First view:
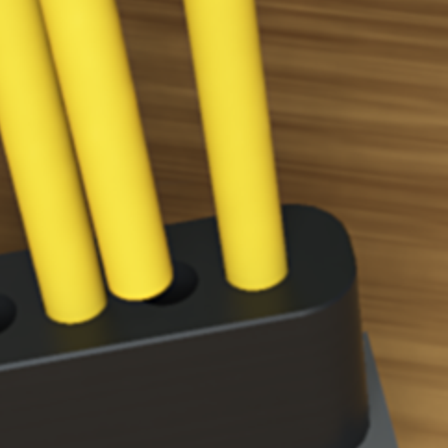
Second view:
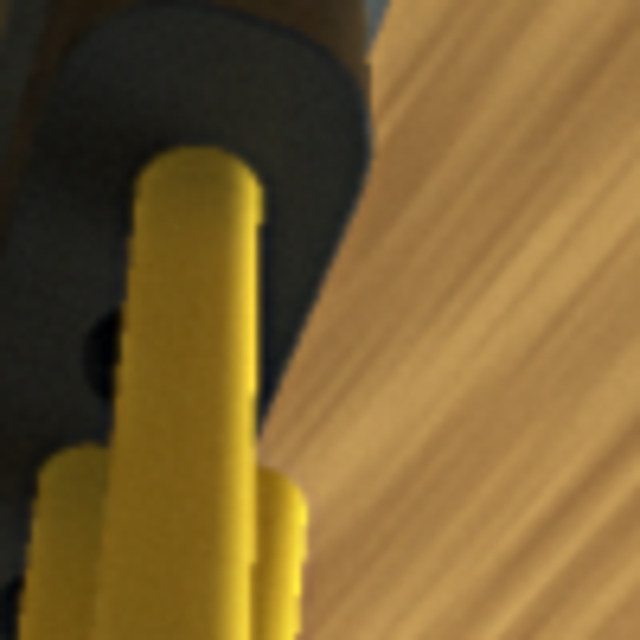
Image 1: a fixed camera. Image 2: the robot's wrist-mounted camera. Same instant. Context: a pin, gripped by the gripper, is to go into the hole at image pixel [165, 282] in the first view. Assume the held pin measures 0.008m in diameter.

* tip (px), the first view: (140, 277)
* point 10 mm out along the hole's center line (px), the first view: (155, 225)
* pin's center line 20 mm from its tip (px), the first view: (110, 145)
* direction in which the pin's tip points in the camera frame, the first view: [0.13, 0.68, 0.72]
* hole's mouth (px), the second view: (141, 360)
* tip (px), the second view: (247, 513)
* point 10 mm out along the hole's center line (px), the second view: (134, 442)
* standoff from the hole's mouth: 10.0 mm
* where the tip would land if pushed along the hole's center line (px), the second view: (249, 430)
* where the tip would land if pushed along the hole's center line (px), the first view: (151, 334)
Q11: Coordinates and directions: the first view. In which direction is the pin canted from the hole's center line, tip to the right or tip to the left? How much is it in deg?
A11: 1° right
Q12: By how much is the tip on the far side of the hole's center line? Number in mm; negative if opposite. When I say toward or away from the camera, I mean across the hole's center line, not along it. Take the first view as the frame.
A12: -9.0
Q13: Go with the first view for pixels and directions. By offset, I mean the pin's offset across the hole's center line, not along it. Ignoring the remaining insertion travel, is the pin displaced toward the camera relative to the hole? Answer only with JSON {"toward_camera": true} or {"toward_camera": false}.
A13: {"toward_camera": true}
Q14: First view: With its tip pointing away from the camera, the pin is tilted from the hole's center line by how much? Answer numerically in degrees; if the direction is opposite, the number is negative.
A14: -3
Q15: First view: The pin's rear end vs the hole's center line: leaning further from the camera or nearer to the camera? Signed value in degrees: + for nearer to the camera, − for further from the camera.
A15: -3
